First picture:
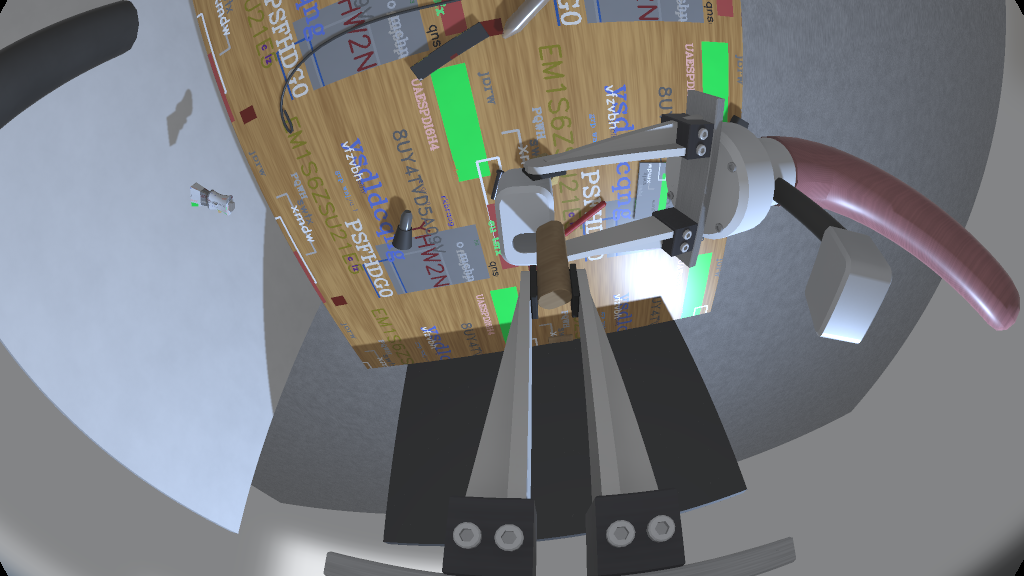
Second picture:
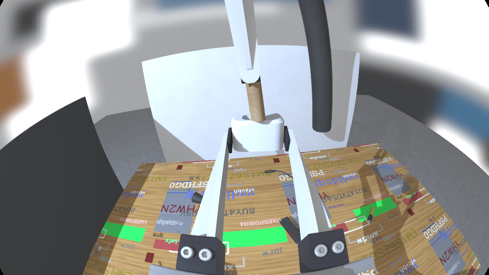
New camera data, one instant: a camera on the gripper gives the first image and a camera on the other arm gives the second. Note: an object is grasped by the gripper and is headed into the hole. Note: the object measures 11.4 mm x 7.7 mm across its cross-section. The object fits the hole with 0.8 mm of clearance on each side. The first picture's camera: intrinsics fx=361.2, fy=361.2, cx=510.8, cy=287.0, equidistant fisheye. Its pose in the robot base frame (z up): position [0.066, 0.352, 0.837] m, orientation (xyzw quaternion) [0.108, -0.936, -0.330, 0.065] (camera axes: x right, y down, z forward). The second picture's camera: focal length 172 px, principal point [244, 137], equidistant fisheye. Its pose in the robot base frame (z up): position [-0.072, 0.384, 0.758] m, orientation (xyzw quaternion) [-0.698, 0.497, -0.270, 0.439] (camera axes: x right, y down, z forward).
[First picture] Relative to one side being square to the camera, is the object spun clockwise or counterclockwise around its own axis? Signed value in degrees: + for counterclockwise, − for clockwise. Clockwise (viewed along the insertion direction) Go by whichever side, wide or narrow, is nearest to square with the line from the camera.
26

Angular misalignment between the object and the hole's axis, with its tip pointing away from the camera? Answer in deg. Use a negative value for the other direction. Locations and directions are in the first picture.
-6

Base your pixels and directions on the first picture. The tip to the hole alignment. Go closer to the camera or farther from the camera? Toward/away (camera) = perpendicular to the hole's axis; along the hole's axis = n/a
farther

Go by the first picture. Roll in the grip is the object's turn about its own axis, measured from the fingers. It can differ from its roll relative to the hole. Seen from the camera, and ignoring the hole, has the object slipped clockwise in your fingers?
No

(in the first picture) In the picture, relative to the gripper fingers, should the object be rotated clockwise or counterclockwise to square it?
It should be rotated clockwise.

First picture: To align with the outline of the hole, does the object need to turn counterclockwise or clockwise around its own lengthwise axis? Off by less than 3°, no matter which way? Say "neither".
clockwise

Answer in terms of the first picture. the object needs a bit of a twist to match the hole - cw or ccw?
cw

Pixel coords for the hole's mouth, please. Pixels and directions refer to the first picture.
[528, 243]

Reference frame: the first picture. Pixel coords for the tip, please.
[549, 230]

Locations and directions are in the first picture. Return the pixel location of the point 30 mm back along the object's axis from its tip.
[553, 283]

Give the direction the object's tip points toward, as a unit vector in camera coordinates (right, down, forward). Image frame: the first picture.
[0.04, -0.71, 0.70]

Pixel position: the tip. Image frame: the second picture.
[258, 119]

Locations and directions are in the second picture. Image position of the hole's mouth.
[249, 117]

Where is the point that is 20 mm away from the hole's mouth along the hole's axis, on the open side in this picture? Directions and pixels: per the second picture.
[247, 88]

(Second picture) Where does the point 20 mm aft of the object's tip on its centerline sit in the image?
[254, 89]

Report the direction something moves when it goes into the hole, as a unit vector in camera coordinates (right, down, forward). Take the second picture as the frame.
[0.05, 0.92, 0.38]

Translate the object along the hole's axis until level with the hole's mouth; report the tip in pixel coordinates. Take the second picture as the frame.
[258, 120]

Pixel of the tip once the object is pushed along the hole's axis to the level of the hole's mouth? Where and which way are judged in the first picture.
[549, 229]
